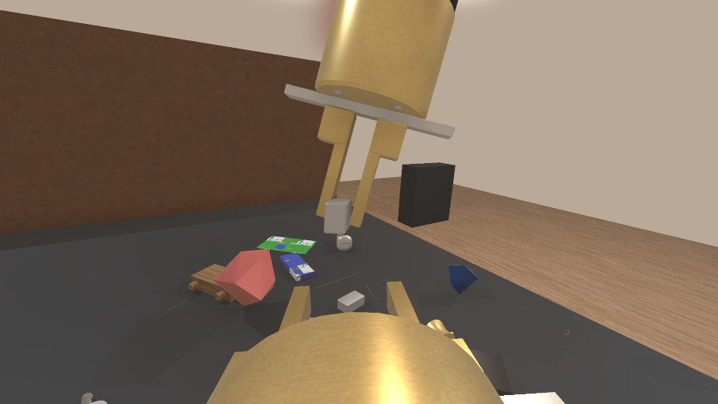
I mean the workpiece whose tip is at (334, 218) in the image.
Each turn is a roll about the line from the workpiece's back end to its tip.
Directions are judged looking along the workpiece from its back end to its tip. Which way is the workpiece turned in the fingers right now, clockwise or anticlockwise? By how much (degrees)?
Clockwise, 12°
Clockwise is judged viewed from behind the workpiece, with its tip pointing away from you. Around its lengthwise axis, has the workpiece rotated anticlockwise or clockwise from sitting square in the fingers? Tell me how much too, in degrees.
Clockwise, 12°
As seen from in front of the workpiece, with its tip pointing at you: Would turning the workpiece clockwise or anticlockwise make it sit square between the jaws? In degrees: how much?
Clockwise, 12°
